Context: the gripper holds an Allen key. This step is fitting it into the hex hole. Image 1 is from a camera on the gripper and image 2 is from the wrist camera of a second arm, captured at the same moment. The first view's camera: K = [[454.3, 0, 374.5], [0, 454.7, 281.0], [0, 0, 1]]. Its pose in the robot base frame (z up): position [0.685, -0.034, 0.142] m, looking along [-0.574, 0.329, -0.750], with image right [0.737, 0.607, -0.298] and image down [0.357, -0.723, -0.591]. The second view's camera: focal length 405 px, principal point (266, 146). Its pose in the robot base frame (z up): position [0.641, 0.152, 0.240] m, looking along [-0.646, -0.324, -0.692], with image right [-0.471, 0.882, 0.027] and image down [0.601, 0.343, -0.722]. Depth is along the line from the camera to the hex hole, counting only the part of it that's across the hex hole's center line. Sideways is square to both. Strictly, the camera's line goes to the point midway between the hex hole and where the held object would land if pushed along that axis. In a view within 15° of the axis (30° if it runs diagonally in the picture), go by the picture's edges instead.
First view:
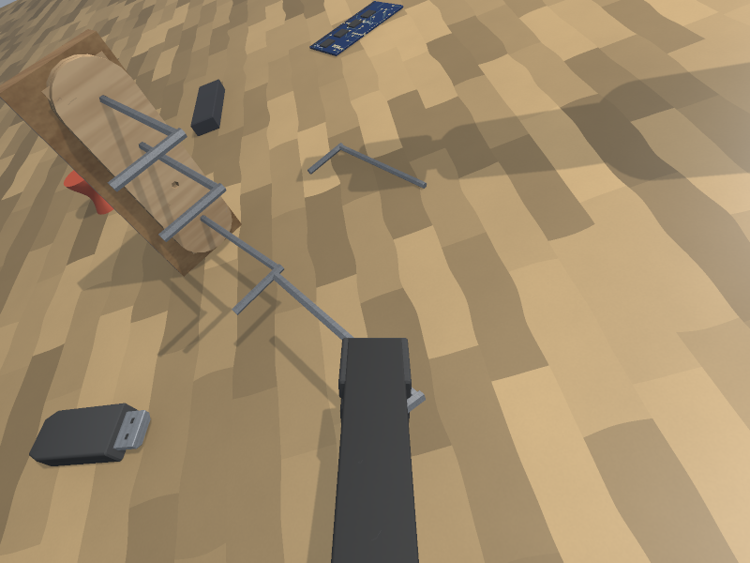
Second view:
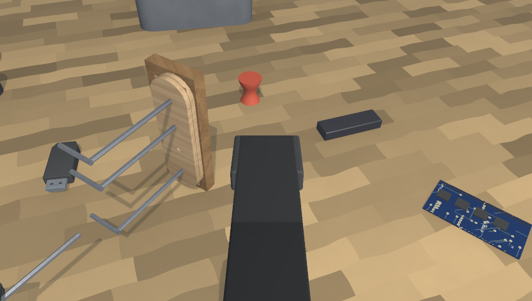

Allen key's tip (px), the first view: (276, 276)
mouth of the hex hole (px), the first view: (175, 185)
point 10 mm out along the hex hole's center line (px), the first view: (185, 191)
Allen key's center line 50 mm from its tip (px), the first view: (373, 361)
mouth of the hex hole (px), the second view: (178, 149)
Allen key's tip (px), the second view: (79, 234)
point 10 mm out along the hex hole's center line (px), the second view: (169, 158)
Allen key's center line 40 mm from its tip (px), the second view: (15, 287)
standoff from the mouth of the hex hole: 81.0 mm
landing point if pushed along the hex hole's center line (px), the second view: (173, 152)
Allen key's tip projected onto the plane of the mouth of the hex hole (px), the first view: (173, 204)

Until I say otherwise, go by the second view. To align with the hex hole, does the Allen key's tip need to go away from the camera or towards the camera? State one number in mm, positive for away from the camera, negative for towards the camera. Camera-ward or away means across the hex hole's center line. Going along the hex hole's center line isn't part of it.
-8.7

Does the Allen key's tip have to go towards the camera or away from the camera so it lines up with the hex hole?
towards

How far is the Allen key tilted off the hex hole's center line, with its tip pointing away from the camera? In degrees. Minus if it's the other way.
-5
